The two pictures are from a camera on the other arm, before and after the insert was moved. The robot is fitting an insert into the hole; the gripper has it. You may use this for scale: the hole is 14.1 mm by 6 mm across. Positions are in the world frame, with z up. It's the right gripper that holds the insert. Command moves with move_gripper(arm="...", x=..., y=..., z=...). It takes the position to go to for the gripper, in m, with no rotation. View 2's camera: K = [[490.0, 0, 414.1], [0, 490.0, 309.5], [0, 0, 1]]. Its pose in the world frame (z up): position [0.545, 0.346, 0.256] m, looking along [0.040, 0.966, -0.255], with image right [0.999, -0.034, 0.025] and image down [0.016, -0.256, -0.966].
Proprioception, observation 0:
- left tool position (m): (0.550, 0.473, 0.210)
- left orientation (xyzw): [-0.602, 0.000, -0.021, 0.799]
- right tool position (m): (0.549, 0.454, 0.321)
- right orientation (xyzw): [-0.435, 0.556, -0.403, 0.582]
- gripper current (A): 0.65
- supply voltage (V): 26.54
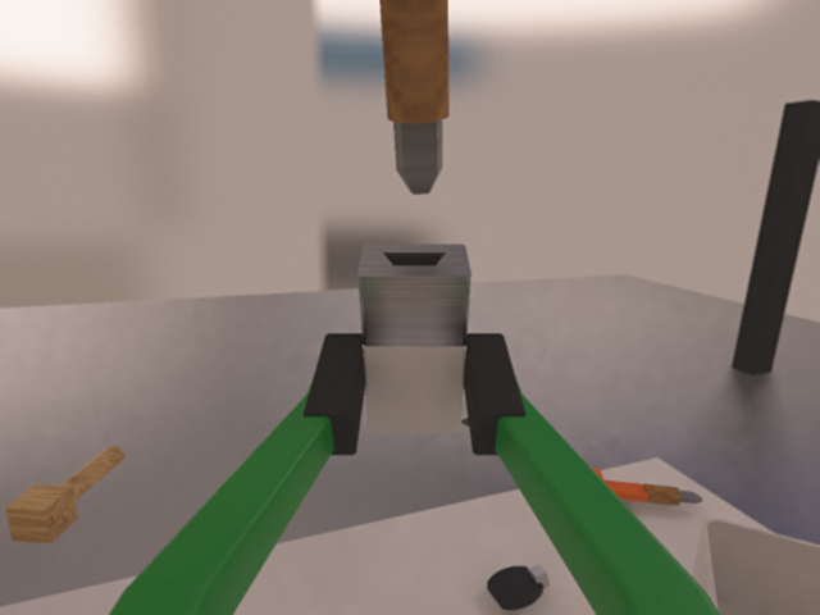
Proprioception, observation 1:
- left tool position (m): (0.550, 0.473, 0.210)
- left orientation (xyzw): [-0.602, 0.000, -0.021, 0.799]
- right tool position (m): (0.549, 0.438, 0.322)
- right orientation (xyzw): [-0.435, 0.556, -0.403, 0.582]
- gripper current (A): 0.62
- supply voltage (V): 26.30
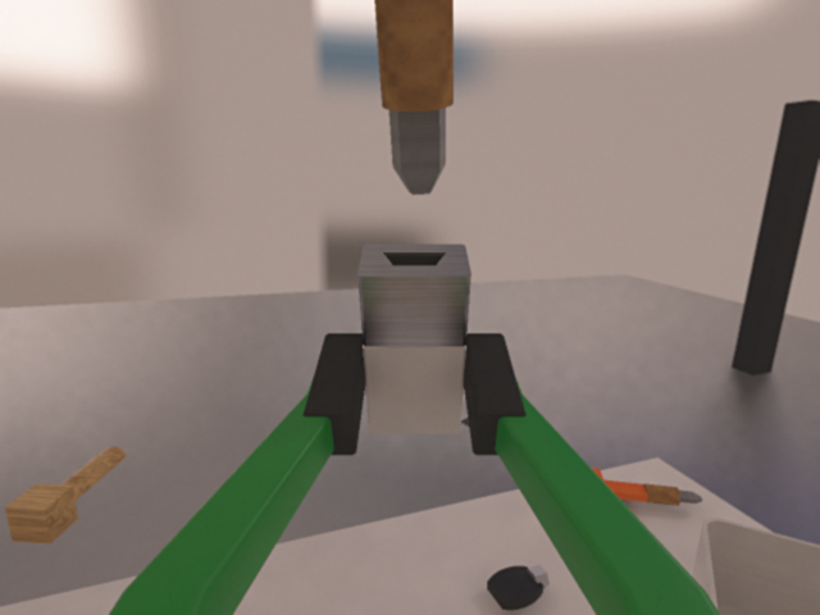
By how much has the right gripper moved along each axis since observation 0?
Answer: (0.000, -0.016, 0.001)
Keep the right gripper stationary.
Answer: move_gripper(arm="right", x=0.549, y=0.438, z=0.322)
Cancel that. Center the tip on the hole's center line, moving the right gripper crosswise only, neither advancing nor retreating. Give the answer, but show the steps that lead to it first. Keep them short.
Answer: Now at (0.549, 0.438, 0.322)
Move by (-0.001, -0.001, 0.000)
x: 0.549 - 0.001 = 0.548
y: 0.438 - 0.001 = 0.437
z: 0.322 + 0.000 = 0.322
Answer: move_gripper(arm="right", x=0.548, y=0.437, z=0.322)
